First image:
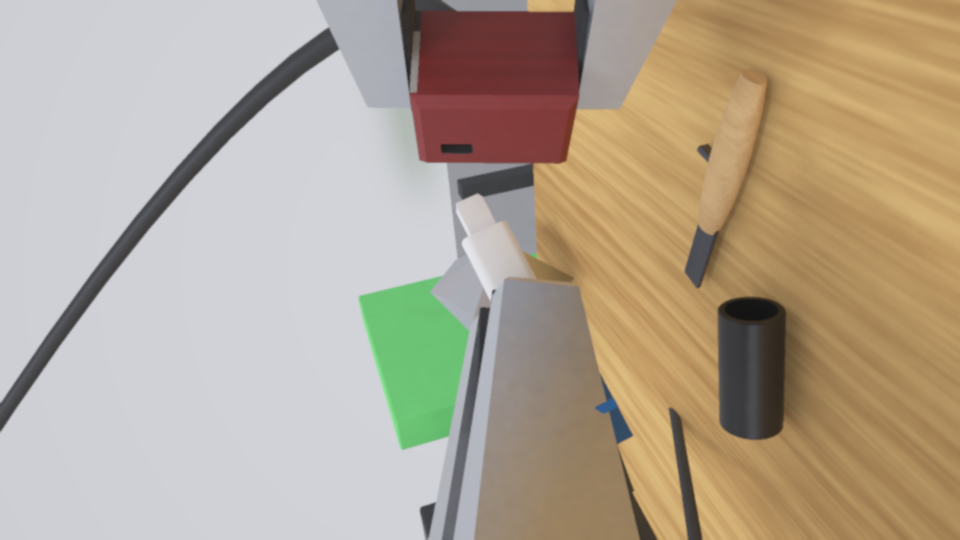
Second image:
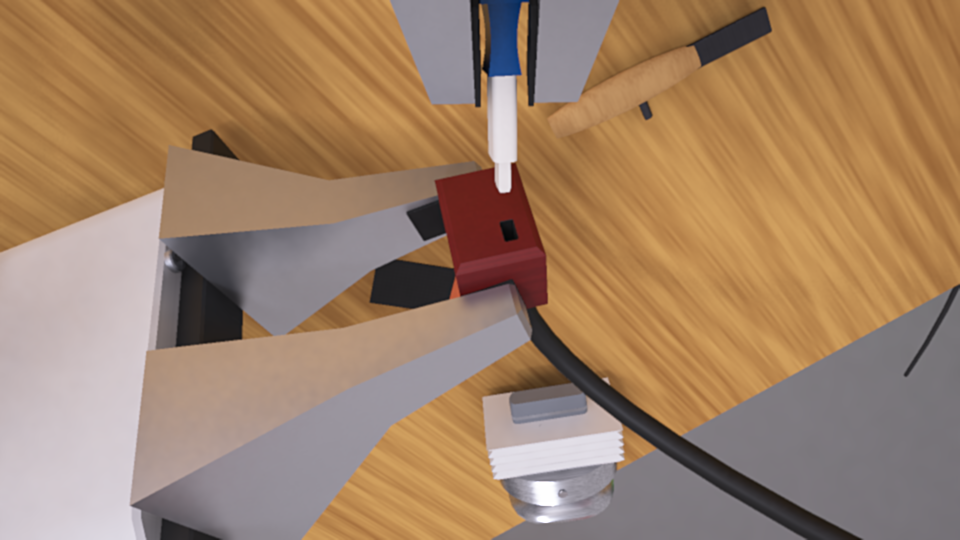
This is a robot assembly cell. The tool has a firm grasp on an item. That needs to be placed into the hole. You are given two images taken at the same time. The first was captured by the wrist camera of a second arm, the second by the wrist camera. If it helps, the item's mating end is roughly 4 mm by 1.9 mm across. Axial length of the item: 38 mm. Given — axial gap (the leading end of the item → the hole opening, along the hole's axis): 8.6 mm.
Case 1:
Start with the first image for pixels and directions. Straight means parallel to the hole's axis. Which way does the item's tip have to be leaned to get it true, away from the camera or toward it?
Away
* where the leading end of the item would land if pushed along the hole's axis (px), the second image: [506, 223]
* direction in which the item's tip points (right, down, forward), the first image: [-0.44, -0.87, 0.23]
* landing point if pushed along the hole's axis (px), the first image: [468, 148]
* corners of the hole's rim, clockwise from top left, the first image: [440, 144], [472, 144], [472, 153], [441, 153]
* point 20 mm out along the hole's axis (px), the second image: [499, 143]
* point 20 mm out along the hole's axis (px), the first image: [453, 275]
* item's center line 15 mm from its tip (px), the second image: [501, 94]
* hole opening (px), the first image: [456, 148]
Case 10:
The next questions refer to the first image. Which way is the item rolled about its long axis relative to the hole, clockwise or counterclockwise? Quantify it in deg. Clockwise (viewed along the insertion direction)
1° clockwise
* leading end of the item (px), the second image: [502, 188]
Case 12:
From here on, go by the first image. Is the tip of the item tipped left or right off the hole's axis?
left
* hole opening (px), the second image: [508, 230]
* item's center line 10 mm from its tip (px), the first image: [499, 262]
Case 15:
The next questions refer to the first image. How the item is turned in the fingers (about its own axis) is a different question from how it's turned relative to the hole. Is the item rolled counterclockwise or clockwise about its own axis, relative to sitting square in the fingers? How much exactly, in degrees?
10° counterclockwise
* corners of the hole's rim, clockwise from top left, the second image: [499, 222], [512, 219], [518, 238], [505, 241]
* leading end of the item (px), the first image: [467, 200]
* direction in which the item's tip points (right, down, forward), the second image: [0.03, 0.90, 0.44]
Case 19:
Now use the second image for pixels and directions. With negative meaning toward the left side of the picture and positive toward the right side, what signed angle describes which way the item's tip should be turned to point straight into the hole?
+5°
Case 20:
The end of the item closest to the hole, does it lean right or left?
It leans left.
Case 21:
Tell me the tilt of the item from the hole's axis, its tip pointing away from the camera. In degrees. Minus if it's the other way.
-28
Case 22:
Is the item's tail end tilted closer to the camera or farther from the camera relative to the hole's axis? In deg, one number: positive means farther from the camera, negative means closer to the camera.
28
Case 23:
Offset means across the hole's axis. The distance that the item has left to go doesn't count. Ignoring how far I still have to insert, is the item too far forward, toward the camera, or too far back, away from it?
It's too far back.
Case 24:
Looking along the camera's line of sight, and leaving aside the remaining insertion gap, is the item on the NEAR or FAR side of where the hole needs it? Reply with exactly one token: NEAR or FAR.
FAR
